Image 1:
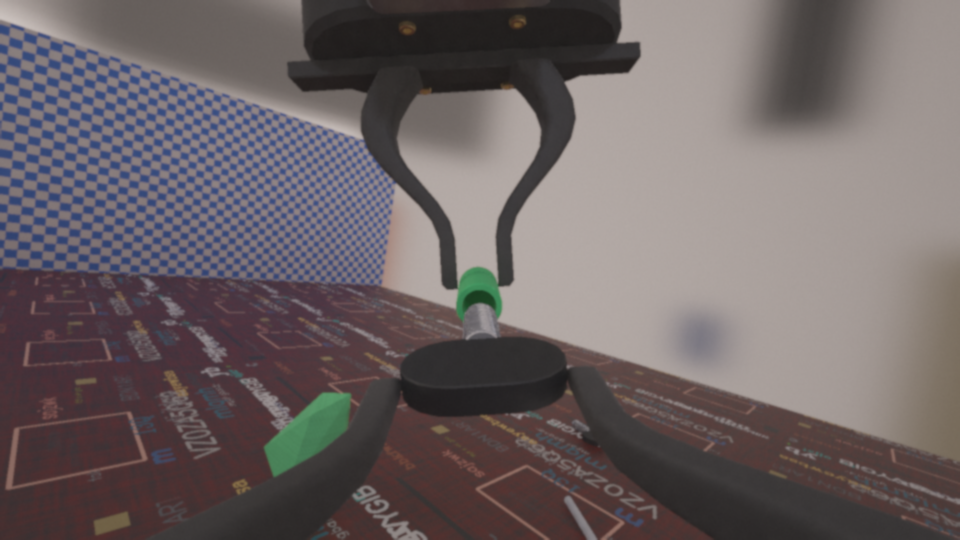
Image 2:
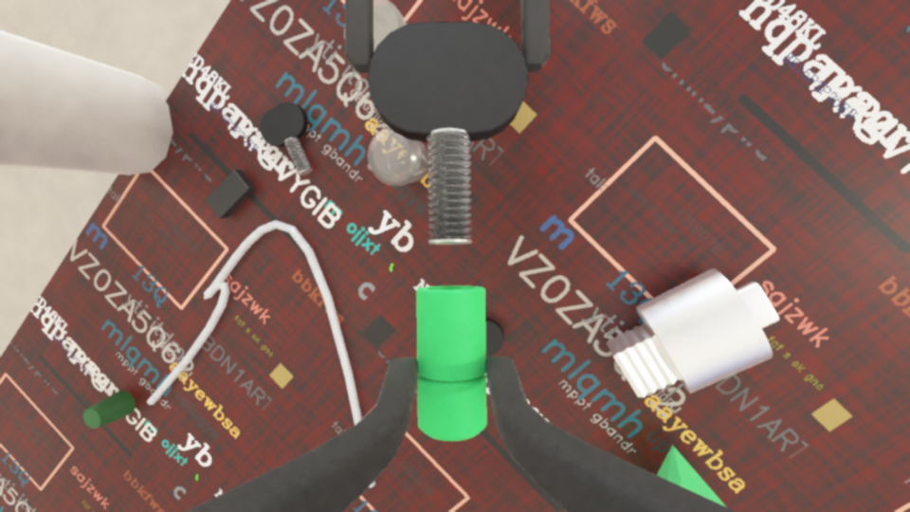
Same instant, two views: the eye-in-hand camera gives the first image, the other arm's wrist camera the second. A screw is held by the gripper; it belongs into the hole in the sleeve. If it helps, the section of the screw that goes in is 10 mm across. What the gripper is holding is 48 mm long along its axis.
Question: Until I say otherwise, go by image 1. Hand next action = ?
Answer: Shift the screw 1.0 mm to the near side. Then guide it straight in.
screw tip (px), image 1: [480, 318]
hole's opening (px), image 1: [479, 306]
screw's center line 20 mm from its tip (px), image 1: [481, 343]
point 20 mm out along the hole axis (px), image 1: [480, 326]
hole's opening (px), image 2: [450, 287]
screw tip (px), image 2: [450, 243]
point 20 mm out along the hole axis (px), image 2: [449, 196]
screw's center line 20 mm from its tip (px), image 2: [448, 153]
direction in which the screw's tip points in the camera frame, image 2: [0.01, 1.00, -0.01]
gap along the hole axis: 9.7 mm
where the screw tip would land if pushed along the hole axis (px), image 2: [450, 287]
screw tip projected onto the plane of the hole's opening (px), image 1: [479, 309]
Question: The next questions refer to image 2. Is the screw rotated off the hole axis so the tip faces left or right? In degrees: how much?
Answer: 0 degrees
